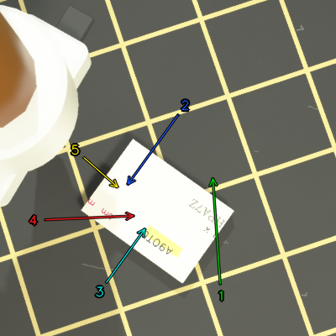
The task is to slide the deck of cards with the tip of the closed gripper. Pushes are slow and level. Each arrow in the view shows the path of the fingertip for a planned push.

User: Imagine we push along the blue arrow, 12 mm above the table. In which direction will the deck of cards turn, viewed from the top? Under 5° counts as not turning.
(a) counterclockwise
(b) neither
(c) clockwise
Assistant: a
